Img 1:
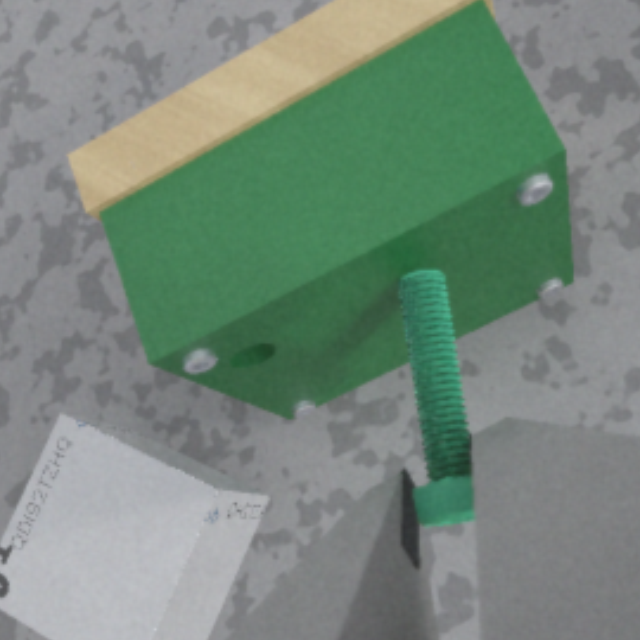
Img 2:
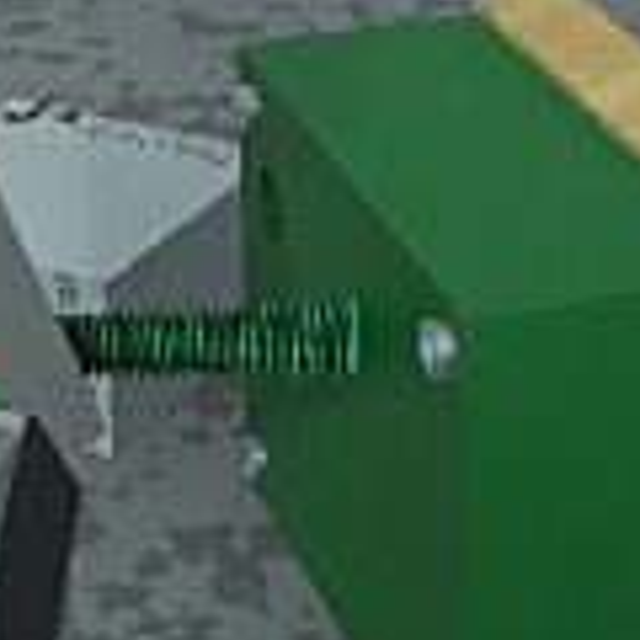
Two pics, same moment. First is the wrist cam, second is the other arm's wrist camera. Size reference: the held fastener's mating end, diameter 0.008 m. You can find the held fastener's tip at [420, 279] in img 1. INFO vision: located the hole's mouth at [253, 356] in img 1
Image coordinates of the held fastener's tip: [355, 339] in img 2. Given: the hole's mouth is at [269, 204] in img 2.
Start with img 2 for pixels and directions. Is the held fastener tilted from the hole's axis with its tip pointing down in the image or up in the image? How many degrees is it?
Down, 7.7°
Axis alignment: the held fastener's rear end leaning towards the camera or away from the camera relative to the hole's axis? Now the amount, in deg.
Away, 12.2°
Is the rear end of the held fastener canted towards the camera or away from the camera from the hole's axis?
Away
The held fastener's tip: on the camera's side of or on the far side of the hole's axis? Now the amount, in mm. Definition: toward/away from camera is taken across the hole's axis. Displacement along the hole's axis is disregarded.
Camera's side, 27.2 mm
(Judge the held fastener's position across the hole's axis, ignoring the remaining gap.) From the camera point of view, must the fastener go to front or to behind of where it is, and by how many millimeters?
To behind, 27.2 mm
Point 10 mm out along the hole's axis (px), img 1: [272, 408]
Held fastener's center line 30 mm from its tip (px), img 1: [449, 460]
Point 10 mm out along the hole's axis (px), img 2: [181, 218]
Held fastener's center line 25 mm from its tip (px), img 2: [99, 344]
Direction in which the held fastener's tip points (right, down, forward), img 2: [1.00, -0.02, 0.05]
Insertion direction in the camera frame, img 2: [0.95, -0.13, 0.27]
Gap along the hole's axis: 1.1 mm
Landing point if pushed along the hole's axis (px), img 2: [365, 337]
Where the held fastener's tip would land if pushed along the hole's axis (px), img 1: [418, 274]
